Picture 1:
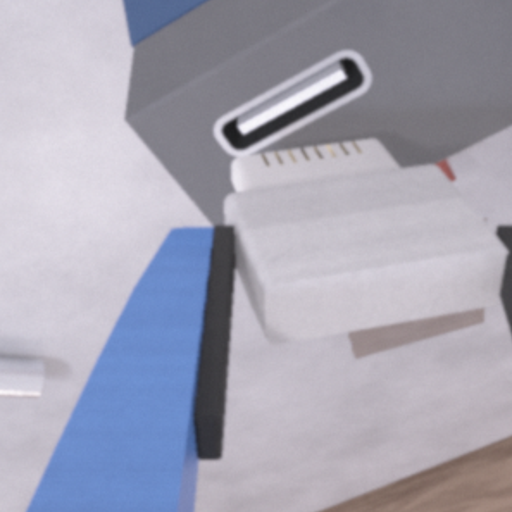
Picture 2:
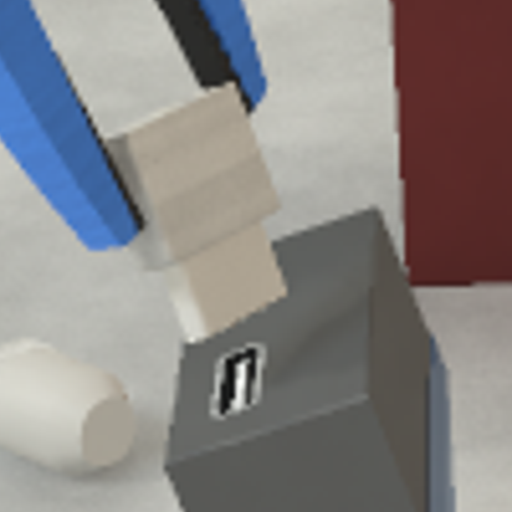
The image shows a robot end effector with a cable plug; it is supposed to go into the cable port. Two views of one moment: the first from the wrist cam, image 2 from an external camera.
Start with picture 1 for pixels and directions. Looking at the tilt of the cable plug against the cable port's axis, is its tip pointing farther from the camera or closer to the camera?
Farther
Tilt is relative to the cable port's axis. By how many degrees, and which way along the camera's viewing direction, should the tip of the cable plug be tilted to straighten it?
5° toward the camera
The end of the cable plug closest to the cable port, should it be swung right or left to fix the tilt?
It should be swung right.
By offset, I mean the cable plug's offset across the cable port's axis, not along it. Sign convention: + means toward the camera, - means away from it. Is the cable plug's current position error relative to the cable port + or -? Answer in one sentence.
The error is -.
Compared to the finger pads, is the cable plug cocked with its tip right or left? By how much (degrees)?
Left, 15 degrees
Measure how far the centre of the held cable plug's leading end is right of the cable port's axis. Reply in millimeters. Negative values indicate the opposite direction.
1
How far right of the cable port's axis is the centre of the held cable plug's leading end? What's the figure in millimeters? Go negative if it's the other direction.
1
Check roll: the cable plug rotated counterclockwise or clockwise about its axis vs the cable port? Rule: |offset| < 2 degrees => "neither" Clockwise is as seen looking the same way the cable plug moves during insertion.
Clockwise
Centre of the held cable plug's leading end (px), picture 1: (306, 162)
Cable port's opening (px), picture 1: (291, 105)
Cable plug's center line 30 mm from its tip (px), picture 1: (382, 286)
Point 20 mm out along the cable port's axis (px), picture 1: (303, 188)
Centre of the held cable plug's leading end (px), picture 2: (238, 318)
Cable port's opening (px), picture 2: (238, 380)
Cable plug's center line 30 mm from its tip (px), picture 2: (167, 124)
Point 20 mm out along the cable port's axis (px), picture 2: (188, 259)
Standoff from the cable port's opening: 9 mm
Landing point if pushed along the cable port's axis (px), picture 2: (261, 373)
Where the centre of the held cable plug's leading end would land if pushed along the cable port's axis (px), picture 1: (301, 126)
